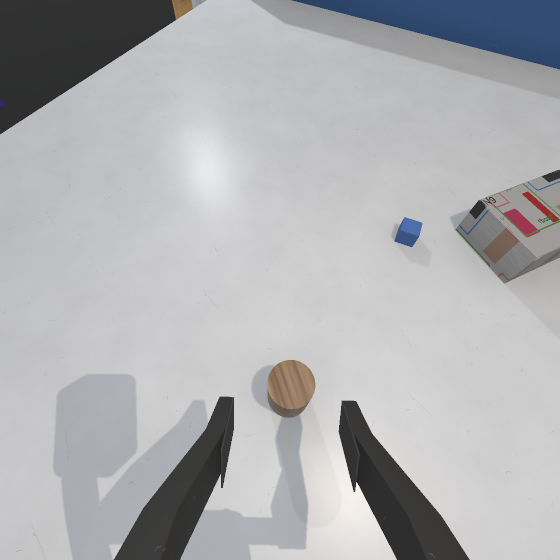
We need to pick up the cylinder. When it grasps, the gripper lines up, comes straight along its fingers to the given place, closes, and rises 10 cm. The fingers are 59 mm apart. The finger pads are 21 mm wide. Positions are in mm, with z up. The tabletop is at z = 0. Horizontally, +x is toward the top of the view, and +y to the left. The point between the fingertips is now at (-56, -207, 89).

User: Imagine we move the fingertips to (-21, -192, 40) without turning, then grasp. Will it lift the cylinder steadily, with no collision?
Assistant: No.

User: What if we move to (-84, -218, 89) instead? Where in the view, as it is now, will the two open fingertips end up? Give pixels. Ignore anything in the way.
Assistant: (251, 470) and (365, 474)

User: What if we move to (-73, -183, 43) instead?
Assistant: (202, 451) and (292, 454)

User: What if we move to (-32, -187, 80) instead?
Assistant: (205, 372) and (301, 375)

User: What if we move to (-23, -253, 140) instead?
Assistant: (327, 322) and (451, 326)

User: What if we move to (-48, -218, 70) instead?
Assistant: (256, 404) and (351, 407)

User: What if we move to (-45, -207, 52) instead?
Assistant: (240, 403) and (328, 406)

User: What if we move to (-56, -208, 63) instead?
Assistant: (239, 419) and (333, 421)

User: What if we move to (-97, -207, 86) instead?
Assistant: (228, 503) and (346, 506)
